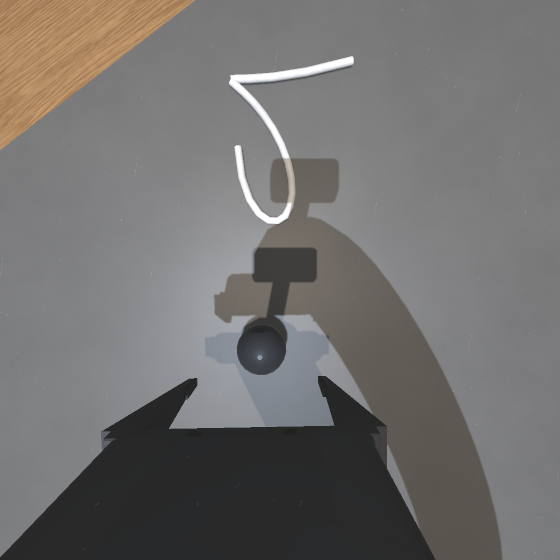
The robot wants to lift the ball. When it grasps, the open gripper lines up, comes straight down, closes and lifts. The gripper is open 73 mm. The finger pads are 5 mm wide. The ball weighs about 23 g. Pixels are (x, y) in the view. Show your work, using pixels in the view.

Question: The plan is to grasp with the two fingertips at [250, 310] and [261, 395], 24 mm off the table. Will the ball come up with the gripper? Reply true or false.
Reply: Way in: clear.
The fingers overlap it by 18 mm from their tips.
Width at the pads: 39 mm
Once gripped, the pads press on it about 15° from head-on.
Weight: about 23 g
Center of mass: [261, 348], 5 mm horizontally from the middle of where it's gripped
The pads can hold that.
Answer: true
